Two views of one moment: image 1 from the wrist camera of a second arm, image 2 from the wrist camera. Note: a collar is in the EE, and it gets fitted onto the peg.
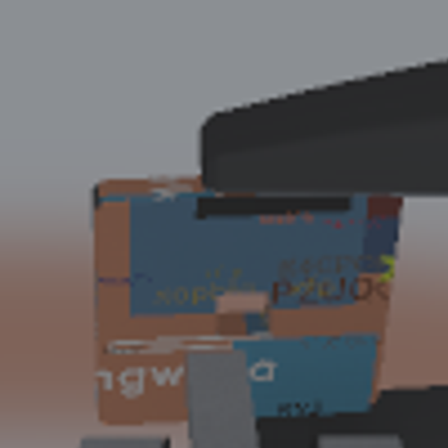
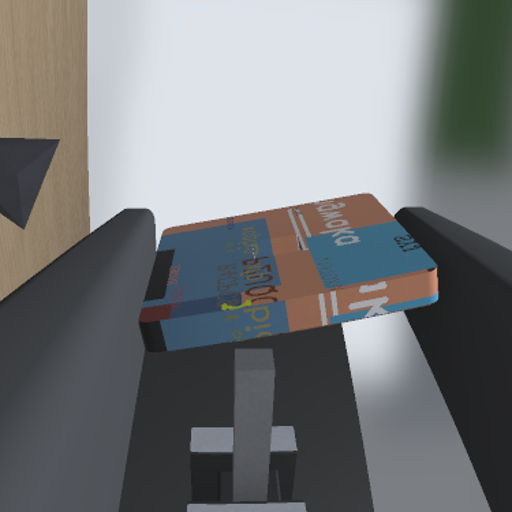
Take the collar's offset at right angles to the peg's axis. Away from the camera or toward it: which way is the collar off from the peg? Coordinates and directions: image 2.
toward
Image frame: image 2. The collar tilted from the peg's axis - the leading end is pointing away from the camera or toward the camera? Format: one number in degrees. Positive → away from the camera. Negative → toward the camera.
-3
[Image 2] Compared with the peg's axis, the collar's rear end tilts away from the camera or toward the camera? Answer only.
Away
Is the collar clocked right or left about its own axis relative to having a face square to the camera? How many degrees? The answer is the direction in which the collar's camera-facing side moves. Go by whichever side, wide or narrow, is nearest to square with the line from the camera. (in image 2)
Right, 2 deg
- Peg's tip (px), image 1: [215, 375]
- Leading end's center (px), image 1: [244, 314]
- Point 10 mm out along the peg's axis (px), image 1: [210, 331]
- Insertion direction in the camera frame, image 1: [0.03, 0.42, -0.91]
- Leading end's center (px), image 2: [281, 274]
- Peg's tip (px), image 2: [254, 359]
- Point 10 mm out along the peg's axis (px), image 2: [255, 311]
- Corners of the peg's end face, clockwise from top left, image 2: [234, 349], [272, 348], [275, 369], [235, 370]
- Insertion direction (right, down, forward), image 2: [0.01, 0.95, 0.31]
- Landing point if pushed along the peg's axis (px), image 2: [275, 375]
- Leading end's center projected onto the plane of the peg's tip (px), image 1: [256, 398]
